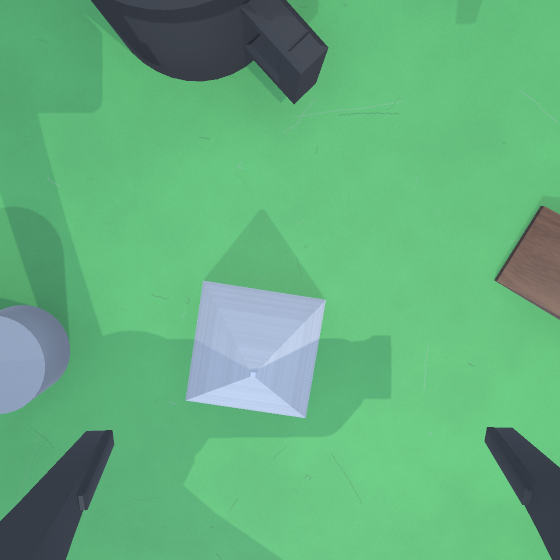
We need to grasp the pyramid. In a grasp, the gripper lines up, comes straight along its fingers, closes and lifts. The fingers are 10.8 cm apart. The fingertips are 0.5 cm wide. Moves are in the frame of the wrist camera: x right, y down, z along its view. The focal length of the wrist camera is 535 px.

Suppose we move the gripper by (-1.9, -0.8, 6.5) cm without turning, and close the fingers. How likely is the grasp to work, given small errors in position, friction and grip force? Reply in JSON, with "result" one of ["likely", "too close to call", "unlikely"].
{"result": "too close to call"}
